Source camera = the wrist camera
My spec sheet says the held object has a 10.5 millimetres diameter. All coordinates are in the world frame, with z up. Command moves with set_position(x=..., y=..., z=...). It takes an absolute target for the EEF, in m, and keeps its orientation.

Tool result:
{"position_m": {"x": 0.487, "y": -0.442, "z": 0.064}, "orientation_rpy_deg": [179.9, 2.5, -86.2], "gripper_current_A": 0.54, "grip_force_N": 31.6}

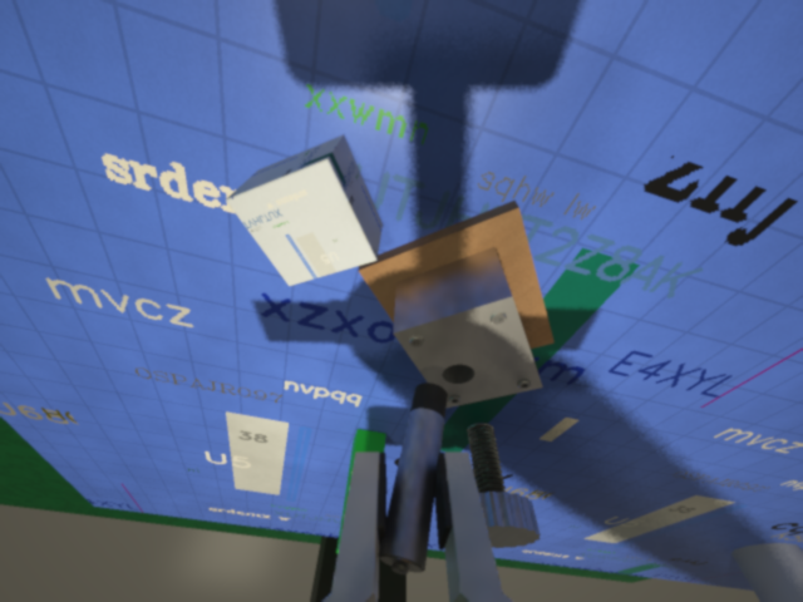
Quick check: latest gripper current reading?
0.54 A

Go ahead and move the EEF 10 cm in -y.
set_position(x=0.487, y=-0.542, z=0.064)
